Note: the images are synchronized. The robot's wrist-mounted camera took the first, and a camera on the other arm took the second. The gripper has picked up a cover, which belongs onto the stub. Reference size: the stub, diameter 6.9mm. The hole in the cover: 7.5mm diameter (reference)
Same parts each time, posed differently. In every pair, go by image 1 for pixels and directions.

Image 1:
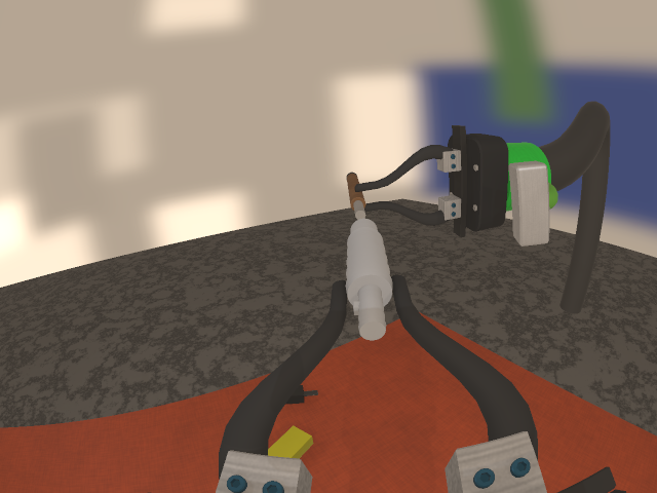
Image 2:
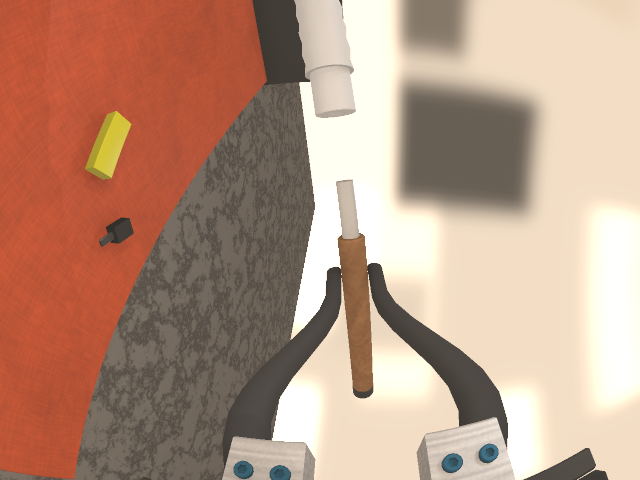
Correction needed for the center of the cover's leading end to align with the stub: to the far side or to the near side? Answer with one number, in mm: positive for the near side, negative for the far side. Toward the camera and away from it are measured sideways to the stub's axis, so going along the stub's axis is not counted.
0
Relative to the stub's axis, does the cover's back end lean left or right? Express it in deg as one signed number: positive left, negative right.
2
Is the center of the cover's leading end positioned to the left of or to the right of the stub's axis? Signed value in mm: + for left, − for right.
0
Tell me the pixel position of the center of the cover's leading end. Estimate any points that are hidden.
(363, 230)
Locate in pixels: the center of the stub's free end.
(360, 215)
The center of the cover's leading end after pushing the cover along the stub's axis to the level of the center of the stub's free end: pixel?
(360, 215)

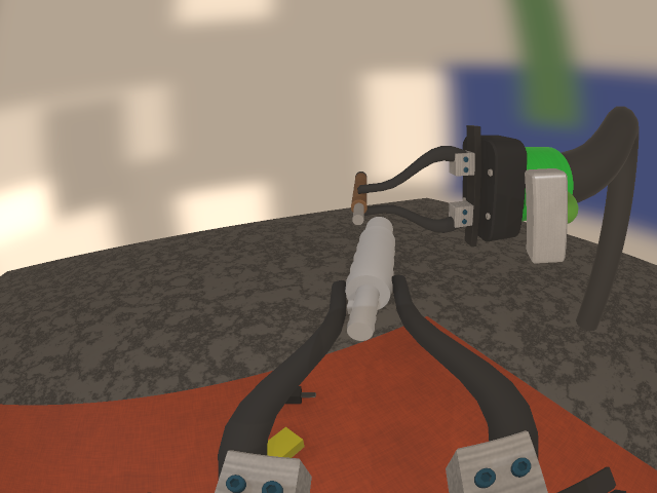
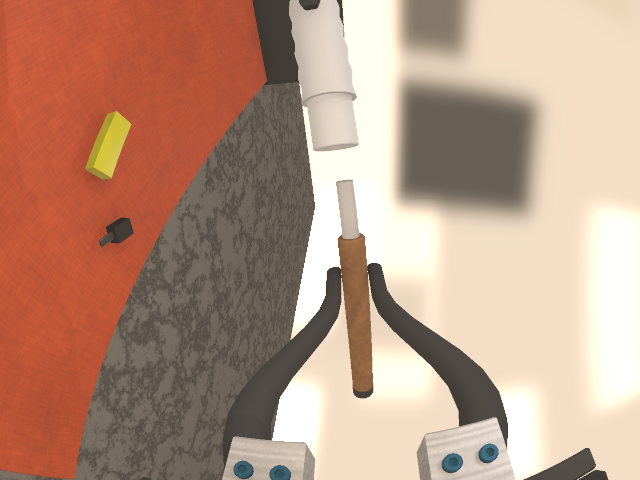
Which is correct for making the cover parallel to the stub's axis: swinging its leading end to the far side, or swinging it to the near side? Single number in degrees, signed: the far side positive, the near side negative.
1
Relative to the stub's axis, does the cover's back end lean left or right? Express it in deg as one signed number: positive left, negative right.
6
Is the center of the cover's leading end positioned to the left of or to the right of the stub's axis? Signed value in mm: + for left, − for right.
-13
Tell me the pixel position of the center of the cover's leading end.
(379, 229)
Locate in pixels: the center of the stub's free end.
(358, 219)
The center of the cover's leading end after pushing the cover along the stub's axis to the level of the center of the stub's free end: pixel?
(378, 220)

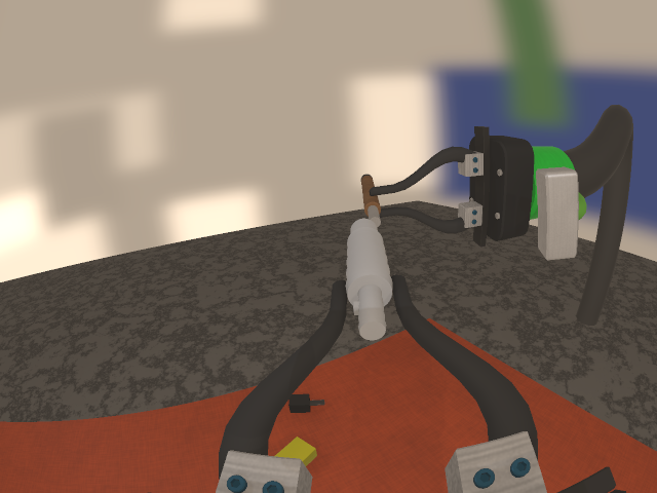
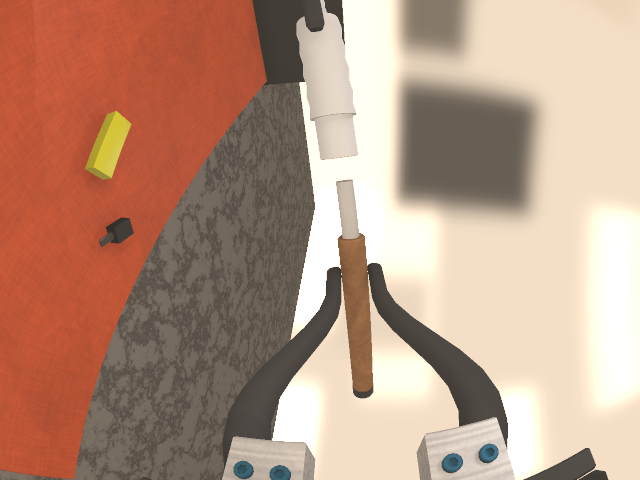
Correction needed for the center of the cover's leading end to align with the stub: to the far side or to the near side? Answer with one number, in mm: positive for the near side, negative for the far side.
1
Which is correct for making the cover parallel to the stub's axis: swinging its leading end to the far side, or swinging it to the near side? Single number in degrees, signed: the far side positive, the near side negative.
1
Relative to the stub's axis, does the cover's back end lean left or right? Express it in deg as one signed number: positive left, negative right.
-1
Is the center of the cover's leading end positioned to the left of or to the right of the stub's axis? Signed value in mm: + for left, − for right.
7
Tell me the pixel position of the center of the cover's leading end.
(363, 230)
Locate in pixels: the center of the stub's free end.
(375, 222)
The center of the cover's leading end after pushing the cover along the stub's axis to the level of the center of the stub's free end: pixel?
(363, 224)

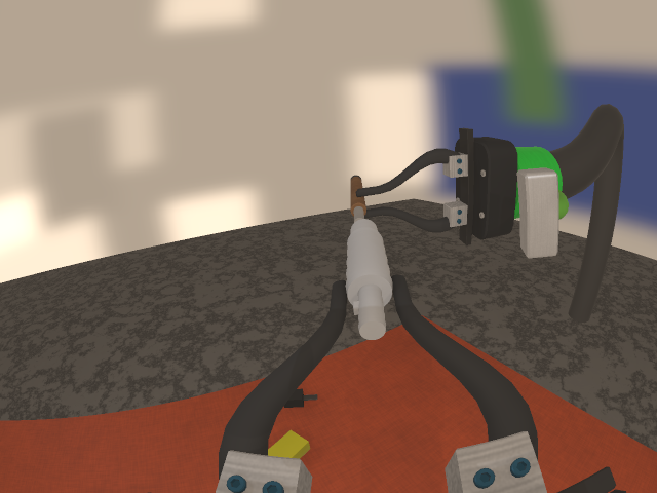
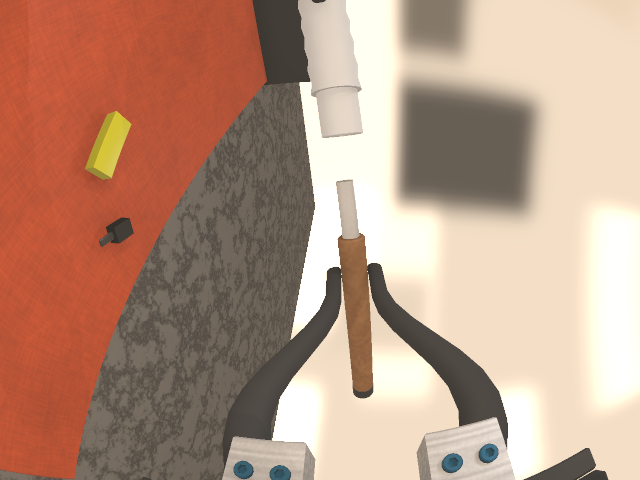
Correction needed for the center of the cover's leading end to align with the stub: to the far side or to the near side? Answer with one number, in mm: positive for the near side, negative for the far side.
-1
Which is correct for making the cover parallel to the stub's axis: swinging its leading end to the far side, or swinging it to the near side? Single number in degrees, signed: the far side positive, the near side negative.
0
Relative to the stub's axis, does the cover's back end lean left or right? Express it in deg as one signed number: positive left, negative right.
0
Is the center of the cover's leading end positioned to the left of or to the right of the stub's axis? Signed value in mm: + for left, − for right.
-2
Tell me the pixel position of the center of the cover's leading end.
(364, 231)
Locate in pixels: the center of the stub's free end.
(359, 222)
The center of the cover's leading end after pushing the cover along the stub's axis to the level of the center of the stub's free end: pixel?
(362, 220)

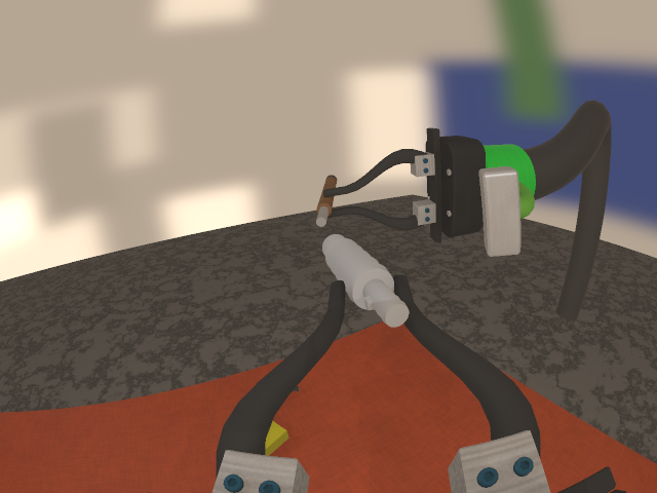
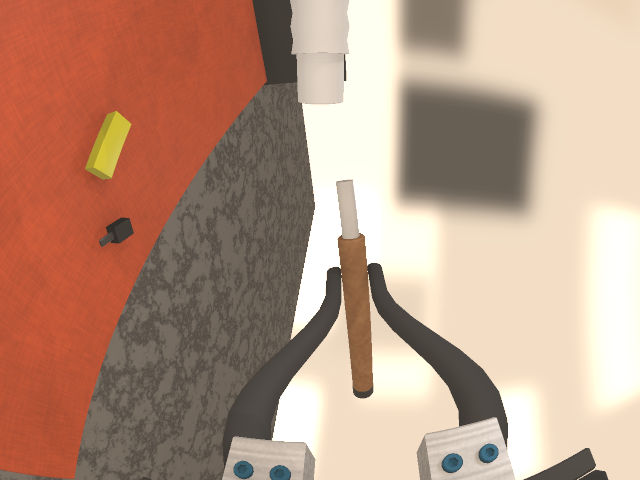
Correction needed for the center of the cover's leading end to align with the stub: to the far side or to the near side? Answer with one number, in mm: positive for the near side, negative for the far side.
1
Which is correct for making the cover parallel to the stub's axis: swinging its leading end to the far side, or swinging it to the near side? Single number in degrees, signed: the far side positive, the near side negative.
-14
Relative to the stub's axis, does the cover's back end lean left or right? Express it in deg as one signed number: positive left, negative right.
-15
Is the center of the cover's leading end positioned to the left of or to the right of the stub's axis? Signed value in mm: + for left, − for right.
-11
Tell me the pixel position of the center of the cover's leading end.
(335, 246)
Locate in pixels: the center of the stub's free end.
(321, 222)
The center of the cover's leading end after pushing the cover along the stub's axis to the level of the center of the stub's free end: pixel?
(337, 226)
